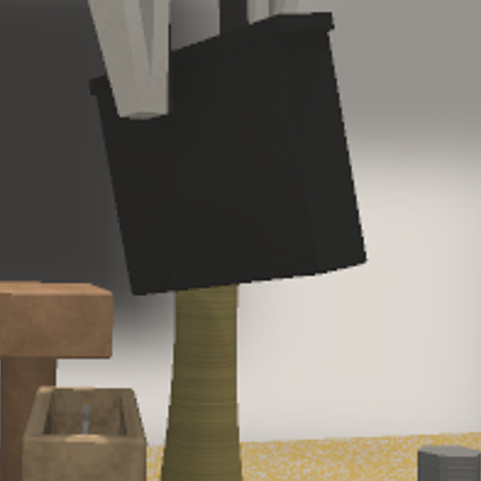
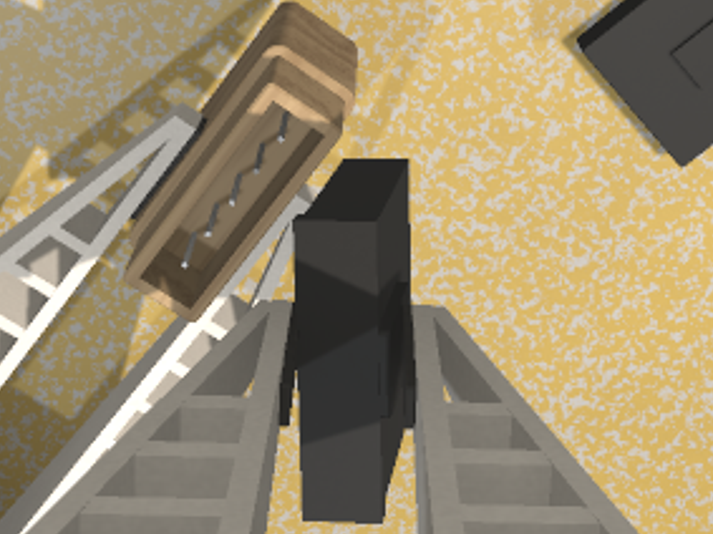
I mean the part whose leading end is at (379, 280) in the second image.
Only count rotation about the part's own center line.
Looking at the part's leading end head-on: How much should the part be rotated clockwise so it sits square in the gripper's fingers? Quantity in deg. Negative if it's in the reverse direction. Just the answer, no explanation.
-4

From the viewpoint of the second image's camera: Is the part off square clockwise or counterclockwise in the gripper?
counterclockwise

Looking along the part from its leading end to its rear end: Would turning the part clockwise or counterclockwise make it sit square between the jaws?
counterclockwise
